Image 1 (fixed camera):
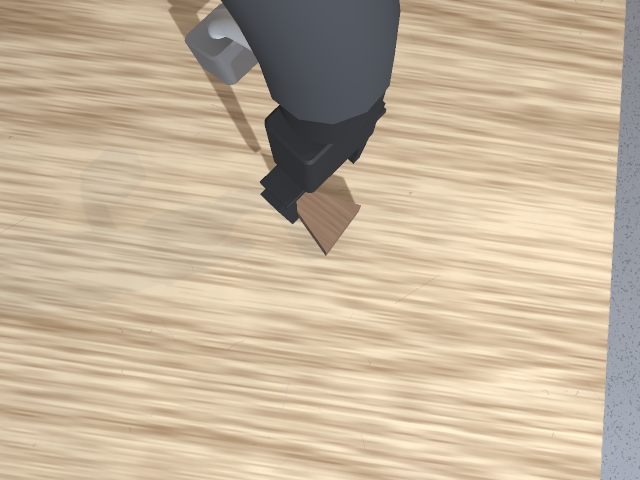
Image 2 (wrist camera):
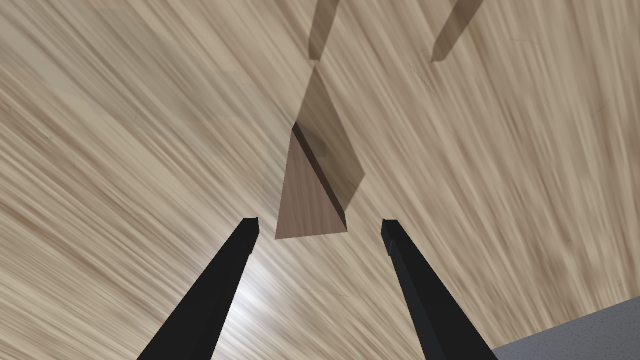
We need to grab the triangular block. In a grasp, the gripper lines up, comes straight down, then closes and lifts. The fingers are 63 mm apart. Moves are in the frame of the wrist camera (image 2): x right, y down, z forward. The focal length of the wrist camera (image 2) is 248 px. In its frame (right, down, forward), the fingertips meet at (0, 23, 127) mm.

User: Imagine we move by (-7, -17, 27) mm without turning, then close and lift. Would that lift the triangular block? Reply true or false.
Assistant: false

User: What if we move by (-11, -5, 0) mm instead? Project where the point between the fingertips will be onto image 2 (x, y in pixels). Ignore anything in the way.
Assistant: (298, 216)

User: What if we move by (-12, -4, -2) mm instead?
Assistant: (295, 218)
